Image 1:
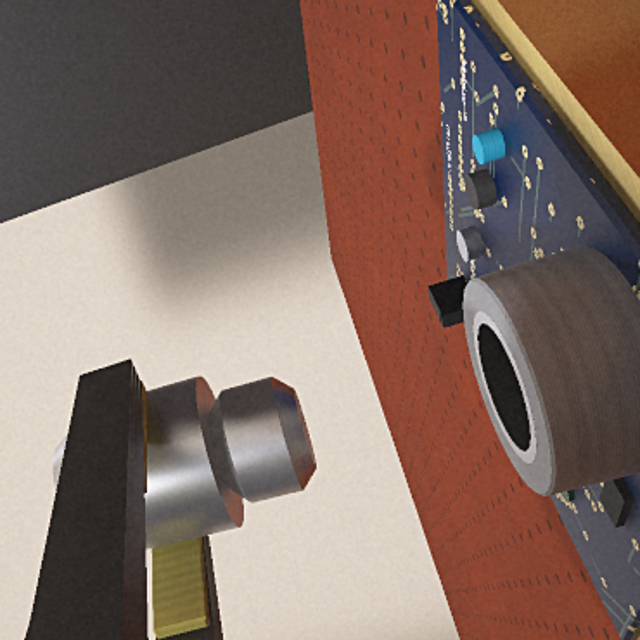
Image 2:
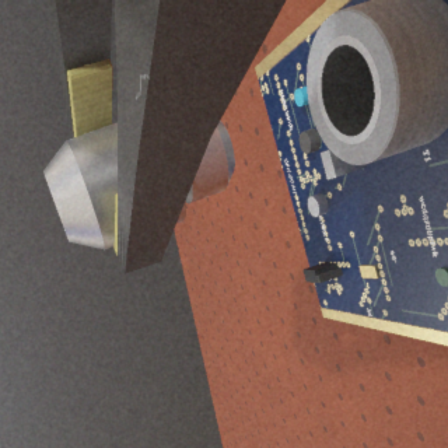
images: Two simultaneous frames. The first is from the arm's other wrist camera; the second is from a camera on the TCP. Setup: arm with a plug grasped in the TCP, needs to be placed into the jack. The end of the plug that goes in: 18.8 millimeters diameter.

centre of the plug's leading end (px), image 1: (305, 428)
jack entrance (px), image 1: (503, 386)
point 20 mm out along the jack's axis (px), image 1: (367, 424)
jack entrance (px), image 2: (346, 92)
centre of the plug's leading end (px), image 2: (222, 147)
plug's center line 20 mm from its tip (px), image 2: (140, 176)
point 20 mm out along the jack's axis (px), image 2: (263, 119)
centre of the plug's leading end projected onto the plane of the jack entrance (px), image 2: (339, 108)
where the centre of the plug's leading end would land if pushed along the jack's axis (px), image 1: (492, 375)

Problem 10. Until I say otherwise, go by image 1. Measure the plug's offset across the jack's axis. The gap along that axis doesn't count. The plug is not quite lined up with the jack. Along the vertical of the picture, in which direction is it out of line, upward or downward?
Upward

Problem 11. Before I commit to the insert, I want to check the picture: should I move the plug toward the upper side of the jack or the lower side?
Move it toward the lower side in the picture.

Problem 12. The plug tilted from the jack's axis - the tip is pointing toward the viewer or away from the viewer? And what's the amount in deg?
2 deg toward

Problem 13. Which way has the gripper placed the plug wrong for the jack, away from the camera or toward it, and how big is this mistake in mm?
Away from the camera, 4.3 mm.

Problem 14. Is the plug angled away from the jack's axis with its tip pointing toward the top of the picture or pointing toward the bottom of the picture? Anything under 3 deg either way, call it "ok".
ok
